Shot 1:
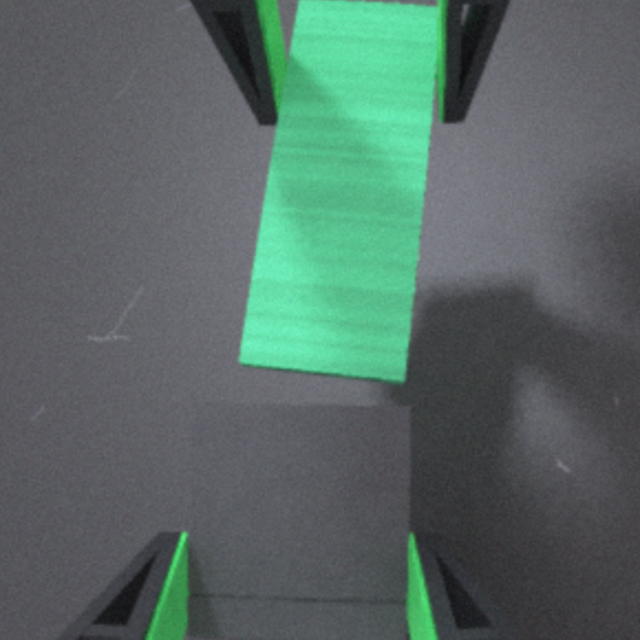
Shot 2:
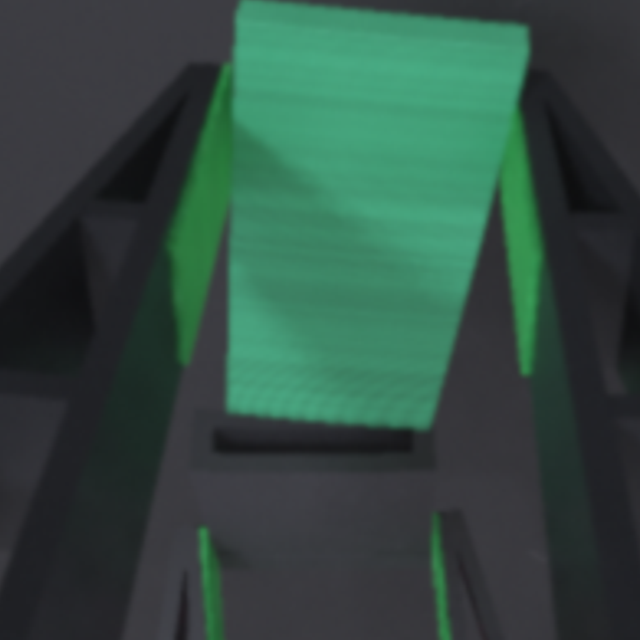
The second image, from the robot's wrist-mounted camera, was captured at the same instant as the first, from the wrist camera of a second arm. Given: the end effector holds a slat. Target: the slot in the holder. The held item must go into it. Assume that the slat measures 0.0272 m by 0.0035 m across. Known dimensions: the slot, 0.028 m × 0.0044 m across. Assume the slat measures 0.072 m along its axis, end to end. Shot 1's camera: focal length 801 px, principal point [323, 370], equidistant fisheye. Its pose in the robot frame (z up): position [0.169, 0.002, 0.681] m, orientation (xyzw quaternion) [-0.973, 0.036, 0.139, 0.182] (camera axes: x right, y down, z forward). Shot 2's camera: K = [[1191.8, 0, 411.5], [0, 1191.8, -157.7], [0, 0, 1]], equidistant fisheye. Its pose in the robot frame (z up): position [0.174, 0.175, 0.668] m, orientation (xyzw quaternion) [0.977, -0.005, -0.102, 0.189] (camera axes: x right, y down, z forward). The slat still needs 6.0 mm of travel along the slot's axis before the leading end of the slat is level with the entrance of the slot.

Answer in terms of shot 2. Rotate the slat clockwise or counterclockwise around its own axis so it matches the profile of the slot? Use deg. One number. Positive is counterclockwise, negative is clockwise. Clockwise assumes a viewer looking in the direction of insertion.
3
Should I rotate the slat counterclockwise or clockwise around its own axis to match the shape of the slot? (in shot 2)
counterclockwise
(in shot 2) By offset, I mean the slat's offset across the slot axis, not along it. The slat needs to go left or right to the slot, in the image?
Left
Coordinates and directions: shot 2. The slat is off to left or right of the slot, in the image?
Right
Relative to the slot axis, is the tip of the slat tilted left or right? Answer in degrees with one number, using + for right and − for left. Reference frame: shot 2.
-6
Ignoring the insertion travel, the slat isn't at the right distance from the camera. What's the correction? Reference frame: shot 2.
Bring it closer to the camera.
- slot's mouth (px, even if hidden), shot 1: [303, 408]
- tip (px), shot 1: [321, 374]
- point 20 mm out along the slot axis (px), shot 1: [306, 288]
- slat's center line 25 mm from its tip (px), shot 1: [340, 230]
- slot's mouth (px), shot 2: [312, 441]
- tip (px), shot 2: [329, 410]
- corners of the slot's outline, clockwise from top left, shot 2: [212, 427], [412, 426], [414, 452], [211, 453]
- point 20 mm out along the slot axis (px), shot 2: [304, 368]
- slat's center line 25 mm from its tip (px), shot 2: [343, 310]
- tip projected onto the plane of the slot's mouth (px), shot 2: [331, 431]
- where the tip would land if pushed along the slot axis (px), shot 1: [320, 410]
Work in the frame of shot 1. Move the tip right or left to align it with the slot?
left
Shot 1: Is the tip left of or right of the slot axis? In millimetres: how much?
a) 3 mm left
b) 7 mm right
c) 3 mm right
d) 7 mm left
c
